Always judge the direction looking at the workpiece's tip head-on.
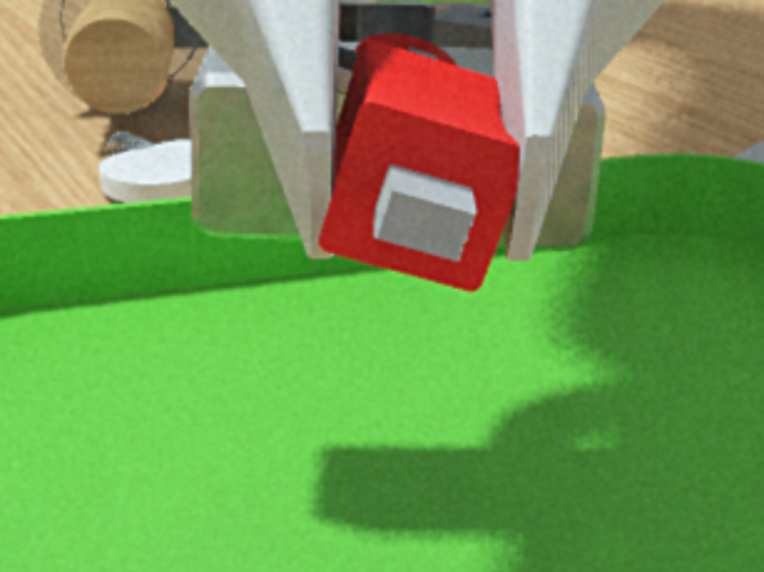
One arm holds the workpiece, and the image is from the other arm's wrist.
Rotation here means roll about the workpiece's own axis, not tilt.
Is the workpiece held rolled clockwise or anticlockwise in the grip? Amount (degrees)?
16° clockwise

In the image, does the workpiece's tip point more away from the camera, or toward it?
toward
